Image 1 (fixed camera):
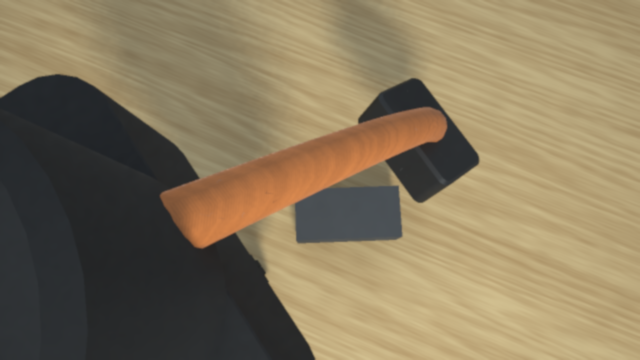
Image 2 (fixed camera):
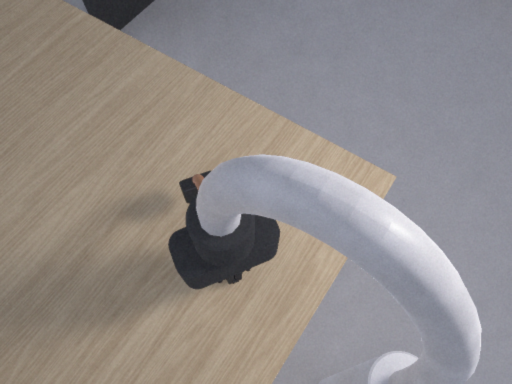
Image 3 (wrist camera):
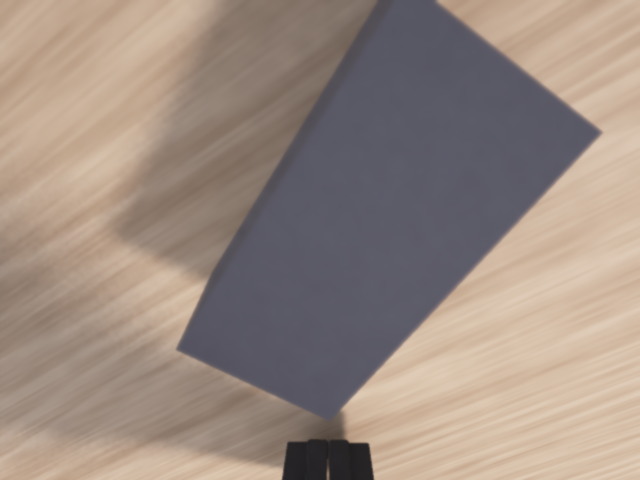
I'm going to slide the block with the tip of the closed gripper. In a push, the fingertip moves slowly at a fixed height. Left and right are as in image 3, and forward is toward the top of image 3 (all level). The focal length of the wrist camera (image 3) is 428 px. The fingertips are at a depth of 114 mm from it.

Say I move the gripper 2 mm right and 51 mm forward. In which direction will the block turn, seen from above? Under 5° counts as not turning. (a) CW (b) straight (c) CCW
b

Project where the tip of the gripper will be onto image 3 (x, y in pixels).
(340, 316)

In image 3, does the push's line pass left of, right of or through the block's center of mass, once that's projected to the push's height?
Through it
